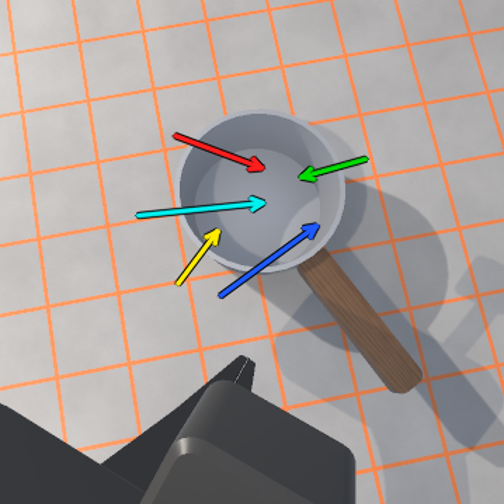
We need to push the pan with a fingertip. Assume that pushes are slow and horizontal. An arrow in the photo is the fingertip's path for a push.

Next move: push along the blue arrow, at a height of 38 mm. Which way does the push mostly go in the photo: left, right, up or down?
right

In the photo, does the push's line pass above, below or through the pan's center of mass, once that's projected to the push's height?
Below it

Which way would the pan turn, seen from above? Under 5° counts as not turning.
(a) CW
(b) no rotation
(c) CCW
c
